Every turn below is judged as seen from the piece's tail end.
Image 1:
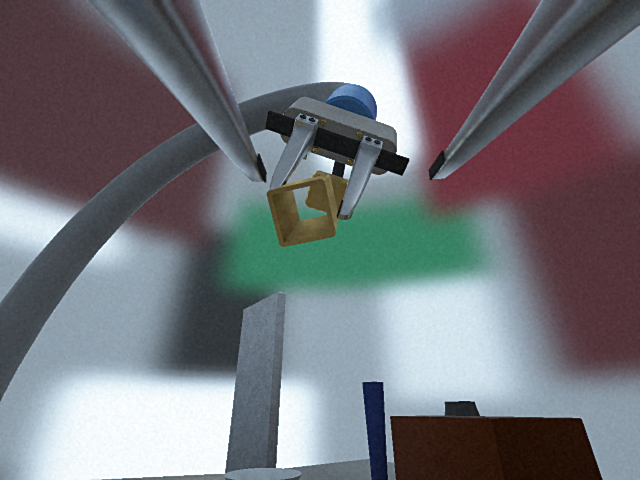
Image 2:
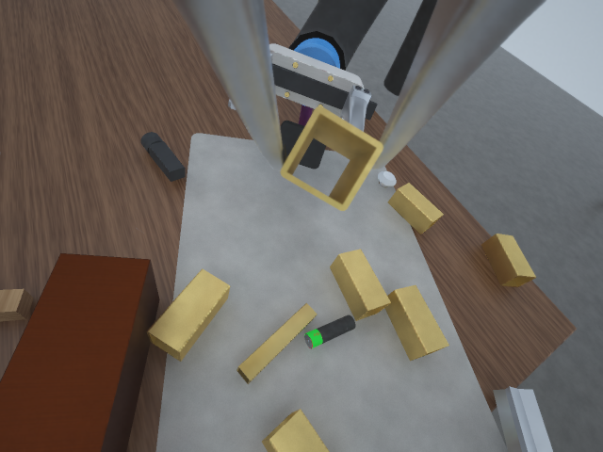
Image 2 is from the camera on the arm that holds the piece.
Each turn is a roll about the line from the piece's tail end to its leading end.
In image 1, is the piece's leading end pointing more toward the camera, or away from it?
Toward
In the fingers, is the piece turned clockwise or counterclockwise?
Clockwise
